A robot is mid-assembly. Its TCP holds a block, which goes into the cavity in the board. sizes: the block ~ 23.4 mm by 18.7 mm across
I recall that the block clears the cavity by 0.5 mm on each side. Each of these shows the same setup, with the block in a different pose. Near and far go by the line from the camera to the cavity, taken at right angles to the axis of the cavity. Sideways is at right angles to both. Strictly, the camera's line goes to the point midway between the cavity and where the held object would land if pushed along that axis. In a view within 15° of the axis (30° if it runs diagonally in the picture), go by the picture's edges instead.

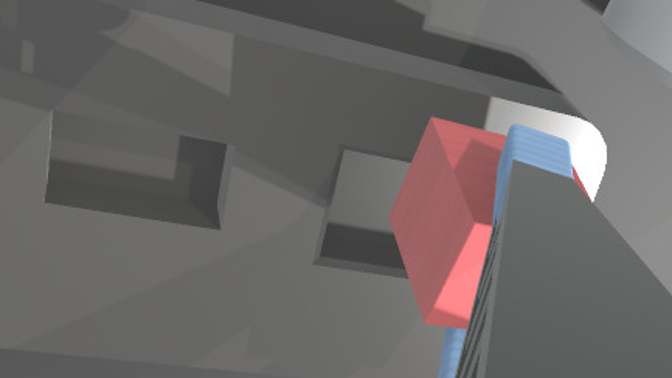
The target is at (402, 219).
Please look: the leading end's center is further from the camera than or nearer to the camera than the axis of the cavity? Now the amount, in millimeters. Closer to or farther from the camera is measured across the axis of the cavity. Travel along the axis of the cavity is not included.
nearer, 5.9 mm

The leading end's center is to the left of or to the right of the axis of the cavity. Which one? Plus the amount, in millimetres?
right, 13.6 mm

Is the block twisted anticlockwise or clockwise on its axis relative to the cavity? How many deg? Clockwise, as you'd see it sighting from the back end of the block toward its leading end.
clockwise, 3°

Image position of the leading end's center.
(476, 182)

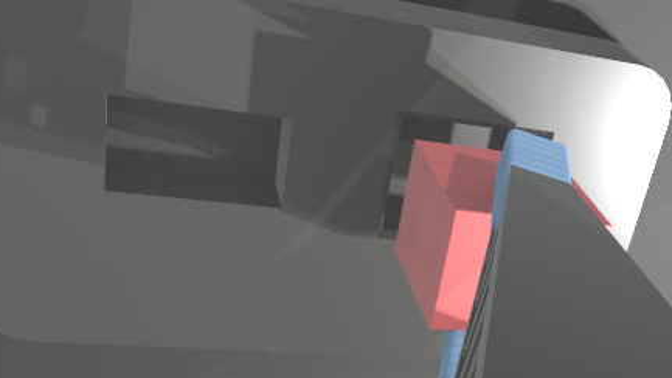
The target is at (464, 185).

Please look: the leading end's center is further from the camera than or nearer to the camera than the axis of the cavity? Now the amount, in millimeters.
further, 0.1 mm

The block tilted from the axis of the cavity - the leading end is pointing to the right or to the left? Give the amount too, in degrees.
0°

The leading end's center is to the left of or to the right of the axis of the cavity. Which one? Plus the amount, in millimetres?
left, 0.2 mm

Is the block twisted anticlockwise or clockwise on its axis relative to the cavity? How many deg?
0°

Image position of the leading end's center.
(474, 203)

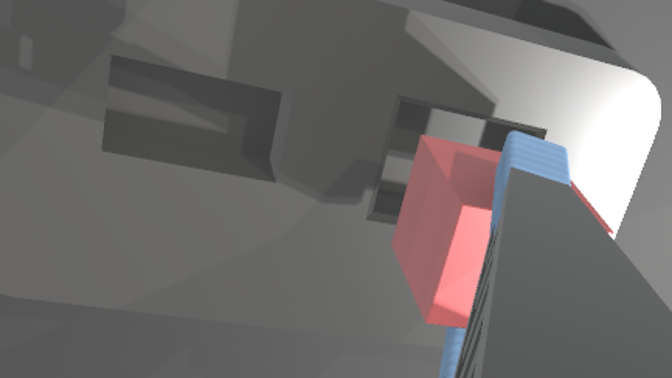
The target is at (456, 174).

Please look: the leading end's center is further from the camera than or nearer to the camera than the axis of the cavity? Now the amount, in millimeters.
0.0 mm

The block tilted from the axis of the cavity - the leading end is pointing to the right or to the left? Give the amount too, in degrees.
0°

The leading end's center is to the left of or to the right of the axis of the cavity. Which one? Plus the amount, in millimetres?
0.0 mm

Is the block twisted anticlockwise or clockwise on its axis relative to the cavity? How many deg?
0°

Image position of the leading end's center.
(474, 203)

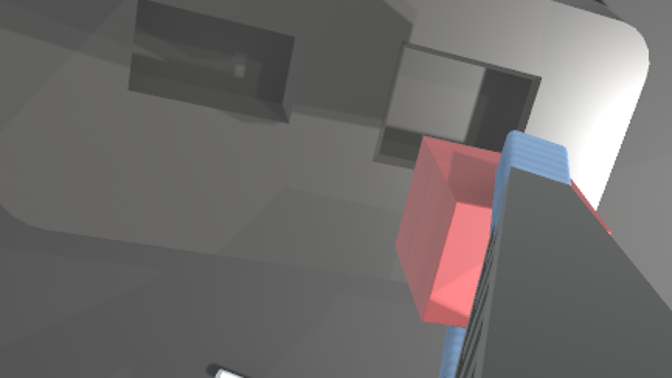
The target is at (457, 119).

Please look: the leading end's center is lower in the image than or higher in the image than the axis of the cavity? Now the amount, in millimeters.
lower, 3.4 mm

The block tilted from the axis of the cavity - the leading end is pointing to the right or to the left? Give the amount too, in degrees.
right, 3°

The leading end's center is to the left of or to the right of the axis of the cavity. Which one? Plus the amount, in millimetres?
left, 4.0 mm

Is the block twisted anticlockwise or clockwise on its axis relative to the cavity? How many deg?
anticlockwise, 1°

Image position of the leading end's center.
(478, 205)

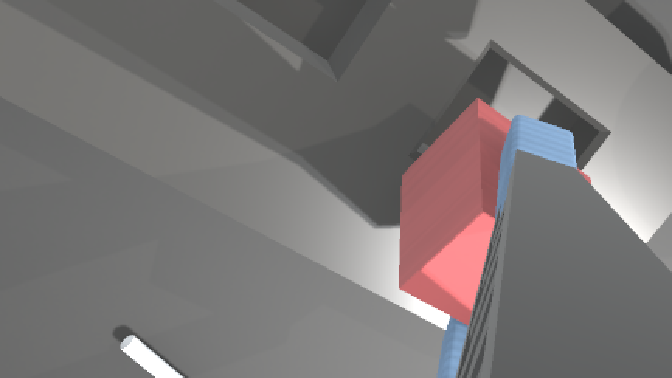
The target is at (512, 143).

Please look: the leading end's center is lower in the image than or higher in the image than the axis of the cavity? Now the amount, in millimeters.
lower, 2.3 mm

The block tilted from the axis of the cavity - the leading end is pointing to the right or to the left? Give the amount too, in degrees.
right, 14°

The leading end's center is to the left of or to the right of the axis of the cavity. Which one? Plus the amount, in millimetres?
left, 4.5 mm

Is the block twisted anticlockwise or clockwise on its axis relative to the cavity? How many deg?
anticlockwise, 1°

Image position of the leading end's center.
(497, 175)

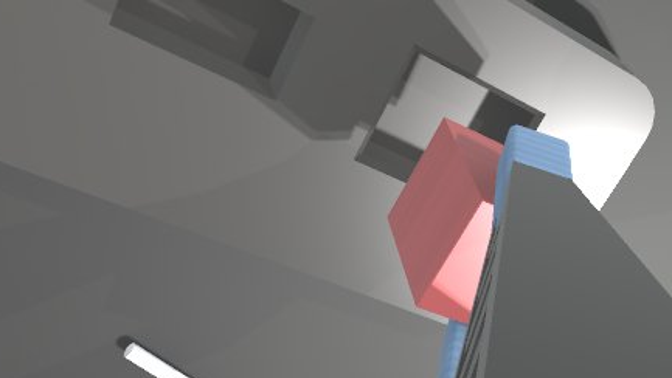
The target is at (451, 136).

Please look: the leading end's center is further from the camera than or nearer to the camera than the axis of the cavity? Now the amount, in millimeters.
further, 1.8 mm

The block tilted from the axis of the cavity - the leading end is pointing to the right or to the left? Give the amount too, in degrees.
right, 3°

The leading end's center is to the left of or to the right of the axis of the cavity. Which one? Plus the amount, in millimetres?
left, 0.9 mm

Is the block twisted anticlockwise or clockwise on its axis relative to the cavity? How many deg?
anticlockwise, 1°

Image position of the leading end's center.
(478, 195)
